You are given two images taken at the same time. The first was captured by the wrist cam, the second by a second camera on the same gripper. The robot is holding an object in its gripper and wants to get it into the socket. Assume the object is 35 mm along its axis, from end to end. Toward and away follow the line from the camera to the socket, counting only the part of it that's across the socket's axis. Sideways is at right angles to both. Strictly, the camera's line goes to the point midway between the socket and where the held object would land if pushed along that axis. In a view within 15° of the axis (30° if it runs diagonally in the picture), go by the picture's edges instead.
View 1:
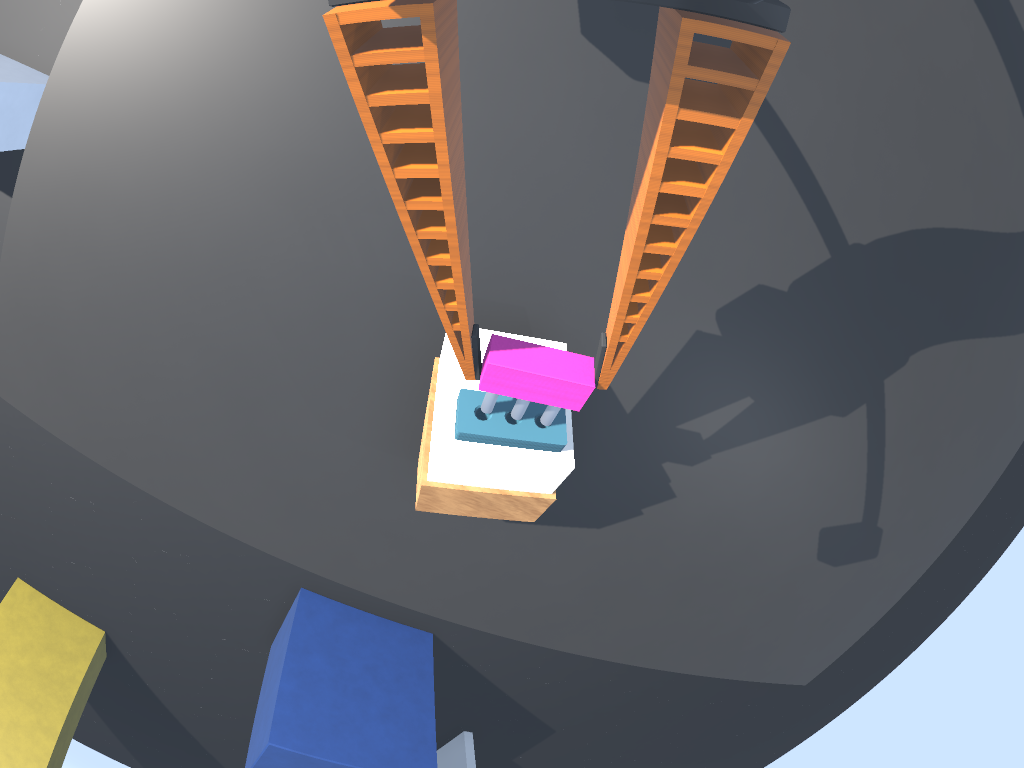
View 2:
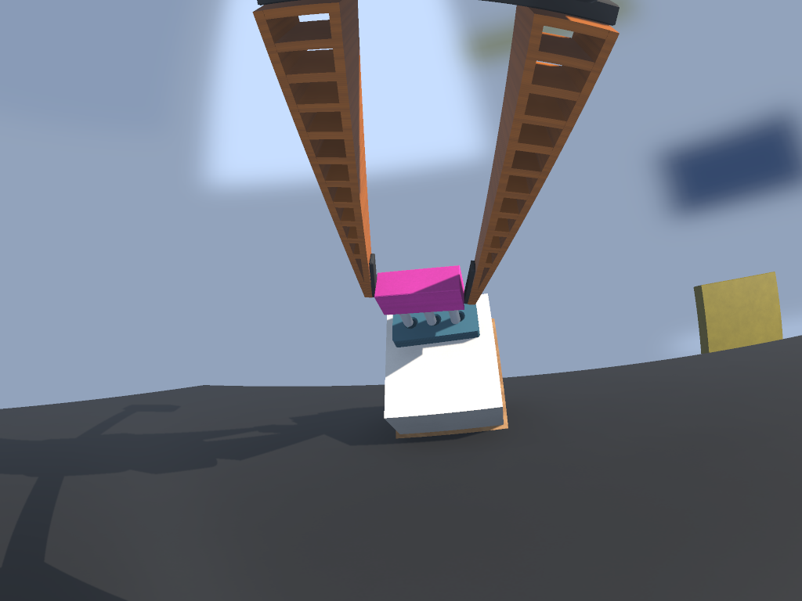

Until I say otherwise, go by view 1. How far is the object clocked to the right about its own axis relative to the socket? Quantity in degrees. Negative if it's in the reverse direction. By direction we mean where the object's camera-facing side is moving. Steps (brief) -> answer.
Across its leading end, its midline runs from (481, 407) to (551, 421)
Matched to the socket, that would run from (481, 409) to (551, 419)
So it's rolled about 5° to the left
So: -5
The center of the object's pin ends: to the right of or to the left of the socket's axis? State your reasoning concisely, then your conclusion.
Leading end at (516, 414), socket at (513, 417)
Gap along the axis ≈ 0.3 mm
Pushed straight in, it lands at (516, 415)
Its miss has a component of 1.7 px to the right
Scale that way ≈ 2.57 px/mm
Offset = 1.7 / 2.57 = 0.7 mm
So: right
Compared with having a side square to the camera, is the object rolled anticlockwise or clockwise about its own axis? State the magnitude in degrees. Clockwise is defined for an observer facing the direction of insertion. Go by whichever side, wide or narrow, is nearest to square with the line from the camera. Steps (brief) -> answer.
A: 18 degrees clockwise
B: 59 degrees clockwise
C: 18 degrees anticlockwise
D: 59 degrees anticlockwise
Across its leading end, its midline runs from (481, 407) to (551, 421)
Square to the camera, that would run from (484, 398) to (549, 430)
So it's rolled about 18° anticlockwise
So: C
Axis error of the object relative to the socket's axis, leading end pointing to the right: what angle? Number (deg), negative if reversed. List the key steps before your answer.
Leading end at (516, 414)
30 mm back along its center line: (539, 369)
If it were straight, that would be at (539, 371)
The difference has a component of 1.2 px to the left
At about 2.93 px/mm, that's 1.2 / 2.93 = 0.4 mm
Its tail end leans asin(0.4 / 30) = 1° that way, so its leading end points to the right
So: 1
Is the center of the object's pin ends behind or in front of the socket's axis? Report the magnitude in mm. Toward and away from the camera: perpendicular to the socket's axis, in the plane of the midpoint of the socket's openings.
behind, 1.4 mm
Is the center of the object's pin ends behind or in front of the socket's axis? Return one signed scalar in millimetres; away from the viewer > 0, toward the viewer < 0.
1.4
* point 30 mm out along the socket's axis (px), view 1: (535, 373)
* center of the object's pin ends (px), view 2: (431, 321)
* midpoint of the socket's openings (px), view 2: (434, 319)
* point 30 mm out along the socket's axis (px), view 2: (421, 284)
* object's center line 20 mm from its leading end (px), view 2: (423, 300)
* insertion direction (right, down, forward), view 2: [0.25, 0.56, 0.79]
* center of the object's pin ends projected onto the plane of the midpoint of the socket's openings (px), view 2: (432, 321)
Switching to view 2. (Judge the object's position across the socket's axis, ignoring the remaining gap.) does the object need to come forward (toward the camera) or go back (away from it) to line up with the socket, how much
back, 0.7 mm
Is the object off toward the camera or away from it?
toward
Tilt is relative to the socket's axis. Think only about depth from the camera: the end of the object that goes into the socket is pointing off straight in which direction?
Away from the camera
